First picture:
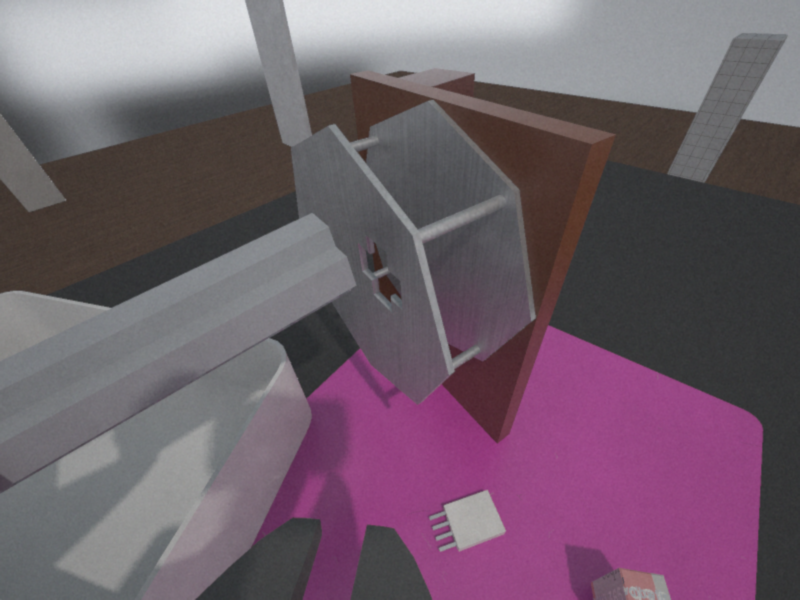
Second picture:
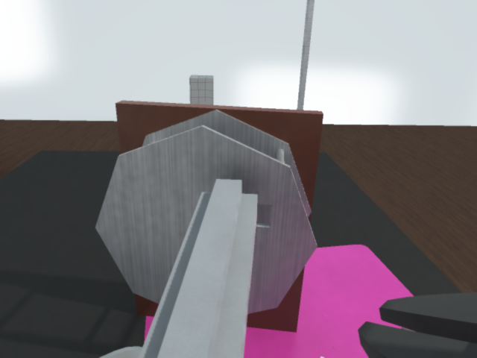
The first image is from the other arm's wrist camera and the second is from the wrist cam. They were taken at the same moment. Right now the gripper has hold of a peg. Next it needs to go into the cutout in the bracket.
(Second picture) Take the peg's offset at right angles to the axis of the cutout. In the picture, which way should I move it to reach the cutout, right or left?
right

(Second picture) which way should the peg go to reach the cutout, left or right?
right

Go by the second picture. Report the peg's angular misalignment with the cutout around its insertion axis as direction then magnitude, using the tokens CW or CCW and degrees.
CCW 2

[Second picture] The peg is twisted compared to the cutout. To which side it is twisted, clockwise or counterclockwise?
Counterclockwise

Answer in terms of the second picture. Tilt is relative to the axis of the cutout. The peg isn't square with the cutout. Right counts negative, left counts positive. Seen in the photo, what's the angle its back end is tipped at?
-2°

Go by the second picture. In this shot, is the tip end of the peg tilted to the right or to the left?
It's tilted to the left.

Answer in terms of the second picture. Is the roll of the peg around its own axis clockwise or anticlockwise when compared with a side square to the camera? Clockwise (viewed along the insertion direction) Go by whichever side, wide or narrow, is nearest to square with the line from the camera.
Anticlockwise

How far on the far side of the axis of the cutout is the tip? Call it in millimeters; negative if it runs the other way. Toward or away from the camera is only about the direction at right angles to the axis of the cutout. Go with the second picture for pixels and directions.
-12.4

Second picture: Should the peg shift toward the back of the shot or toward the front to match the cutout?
Toward the back

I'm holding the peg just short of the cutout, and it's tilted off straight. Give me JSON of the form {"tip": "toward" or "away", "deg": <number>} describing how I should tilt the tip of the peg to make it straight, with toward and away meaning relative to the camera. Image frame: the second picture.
{"tip": "away", "deg": 6}

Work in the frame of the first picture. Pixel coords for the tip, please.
(332, 253)

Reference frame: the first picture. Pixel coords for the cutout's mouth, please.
(379, 275)

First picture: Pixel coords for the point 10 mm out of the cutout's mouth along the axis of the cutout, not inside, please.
(358, 285)

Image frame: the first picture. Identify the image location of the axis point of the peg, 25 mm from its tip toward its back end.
(272, 285)

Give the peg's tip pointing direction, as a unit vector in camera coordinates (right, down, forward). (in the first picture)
[0.80, -0.50, 0.32]

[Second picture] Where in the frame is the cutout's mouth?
(244, 214)

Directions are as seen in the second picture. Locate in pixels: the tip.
(229, 203)

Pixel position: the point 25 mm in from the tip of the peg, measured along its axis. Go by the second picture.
(223, 231)

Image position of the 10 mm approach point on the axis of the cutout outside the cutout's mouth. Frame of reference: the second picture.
(242, 222)

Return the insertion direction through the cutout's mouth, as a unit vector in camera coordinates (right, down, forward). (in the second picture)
[0.11, -0.38, 0.92]

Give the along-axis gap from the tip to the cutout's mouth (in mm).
15.2

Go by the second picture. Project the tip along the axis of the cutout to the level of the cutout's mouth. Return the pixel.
(233, 192)

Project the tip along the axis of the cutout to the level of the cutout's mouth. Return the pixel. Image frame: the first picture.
(366, 239)

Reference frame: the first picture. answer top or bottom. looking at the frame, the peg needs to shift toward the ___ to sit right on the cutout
bottom

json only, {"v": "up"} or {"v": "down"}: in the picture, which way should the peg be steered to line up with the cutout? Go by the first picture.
{"v": "down"}
